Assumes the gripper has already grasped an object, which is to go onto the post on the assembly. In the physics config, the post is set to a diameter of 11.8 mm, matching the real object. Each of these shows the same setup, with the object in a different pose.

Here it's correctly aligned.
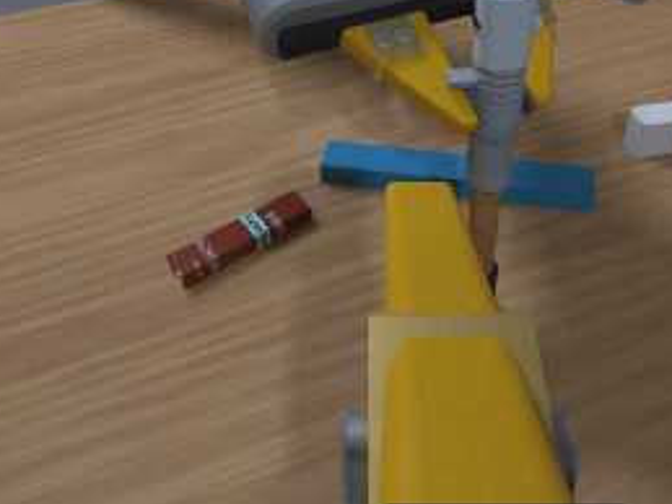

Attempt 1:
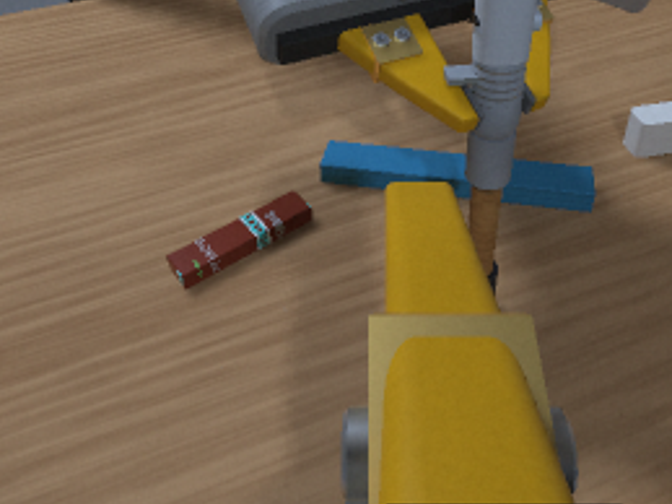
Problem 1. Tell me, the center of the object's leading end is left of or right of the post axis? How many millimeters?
Left, 0.3 mm
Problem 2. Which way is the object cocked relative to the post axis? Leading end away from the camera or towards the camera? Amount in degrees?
Away, 0.1°
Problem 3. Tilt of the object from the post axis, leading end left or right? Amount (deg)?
Right, 0.1°
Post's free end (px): (487, 183)
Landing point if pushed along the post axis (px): (486, 184)

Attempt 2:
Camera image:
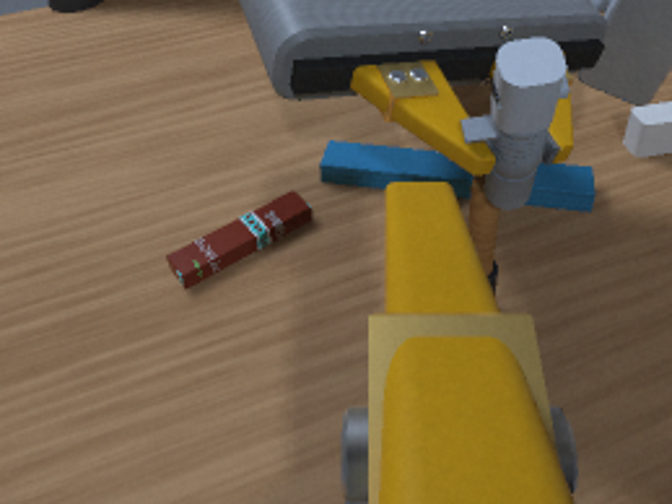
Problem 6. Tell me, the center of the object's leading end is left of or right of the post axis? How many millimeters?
Right, 7.6 mm
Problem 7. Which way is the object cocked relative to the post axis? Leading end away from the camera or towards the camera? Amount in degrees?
Away, 21.2°
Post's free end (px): (487, 183)
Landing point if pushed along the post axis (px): (506, 195)

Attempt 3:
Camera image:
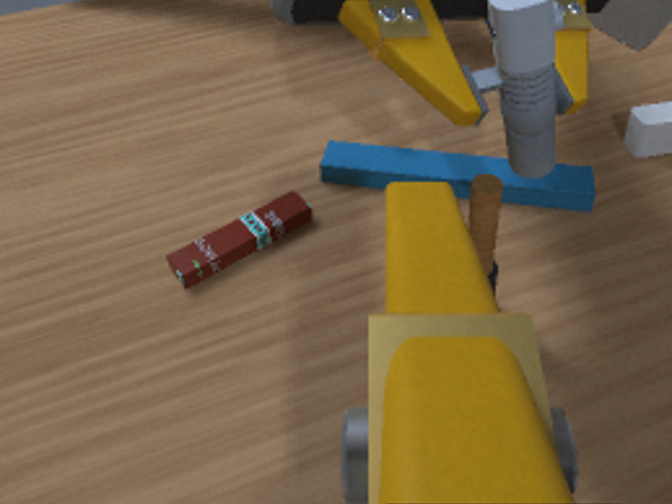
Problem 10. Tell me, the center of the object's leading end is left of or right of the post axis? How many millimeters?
Right, 15.1 mm
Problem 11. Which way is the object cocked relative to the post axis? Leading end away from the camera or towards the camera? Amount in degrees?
Away, 13.0°
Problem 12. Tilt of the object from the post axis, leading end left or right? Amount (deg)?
Right, 8.4°
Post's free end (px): (487, 183)
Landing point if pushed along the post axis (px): (528, 186)

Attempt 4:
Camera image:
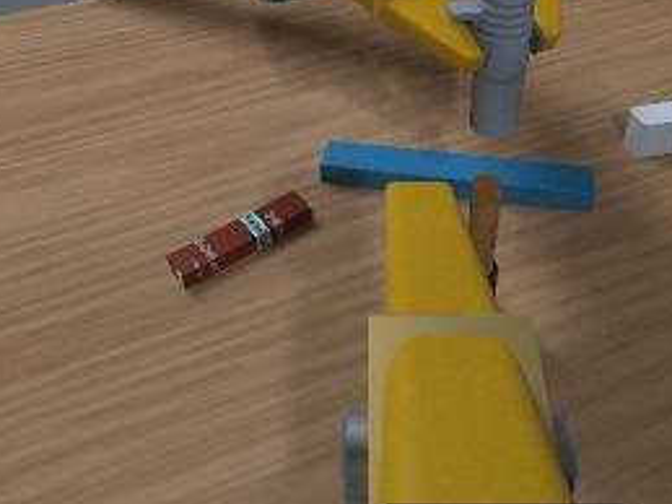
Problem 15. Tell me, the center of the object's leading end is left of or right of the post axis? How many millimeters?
Left, 0.1 mm
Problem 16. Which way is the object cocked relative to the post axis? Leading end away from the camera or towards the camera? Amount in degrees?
0.0°
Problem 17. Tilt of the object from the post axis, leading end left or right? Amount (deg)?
0.0°
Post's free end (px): (487, 183)
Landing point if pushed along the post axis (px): (487, 183)

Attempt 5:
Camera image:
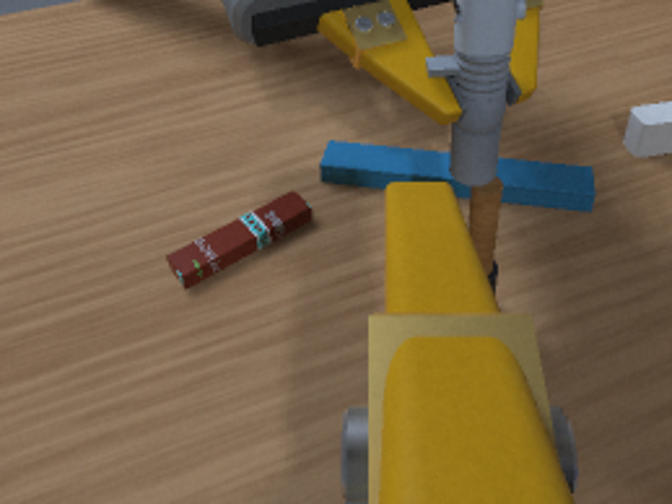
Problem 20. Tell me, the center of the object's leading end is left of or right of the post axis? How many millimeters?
Left, 5.8 mm
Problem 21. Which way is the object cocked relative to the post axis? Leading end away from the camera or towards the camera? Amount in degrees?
Towards, 0.4°
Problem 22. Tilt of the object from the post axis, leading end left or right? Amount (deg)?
Right, 0.3°
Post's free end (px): (487, 183)
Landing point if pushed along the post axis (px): (470, 193)

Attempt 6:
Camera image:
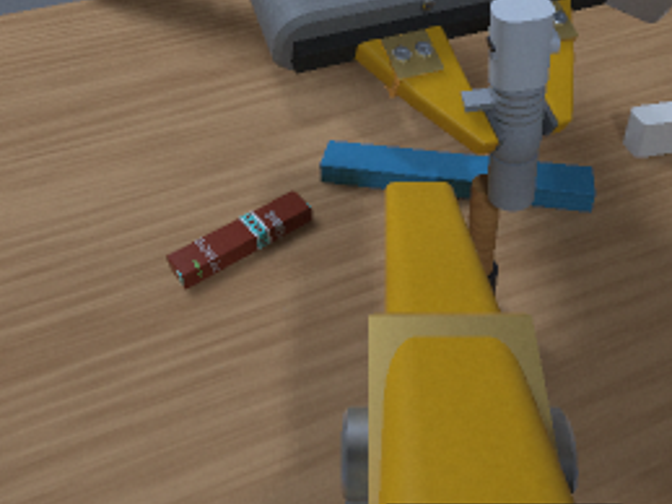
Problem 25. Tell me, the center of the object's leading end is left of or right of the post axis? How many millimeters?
Right, 9.1 mm
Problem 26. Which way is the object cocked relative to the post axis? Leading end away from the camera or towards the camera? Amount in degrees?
Away, 2.3°
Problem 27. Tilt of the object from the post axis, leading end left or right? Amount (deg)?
Right, 3.1°
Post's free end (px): (487, 183)
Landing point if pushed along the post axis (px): (510, 198)

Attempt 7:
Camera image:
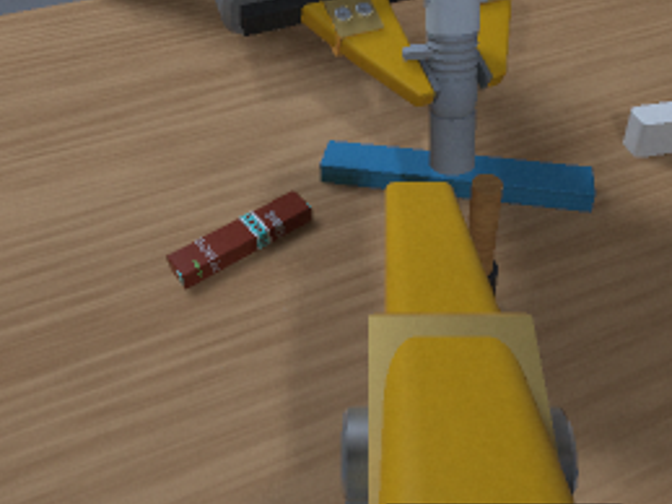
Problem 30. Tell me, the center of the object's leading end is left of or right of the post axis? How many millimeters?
Left, 13.8 mm
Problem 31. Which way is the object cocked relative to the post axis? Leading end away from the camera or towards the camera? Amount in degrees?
Towards, 12.2°
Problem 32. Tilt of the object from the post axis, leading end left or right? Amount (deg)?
Right, 3.6°
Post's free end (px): (487, 183)
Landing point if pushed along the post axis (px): (451, 177)
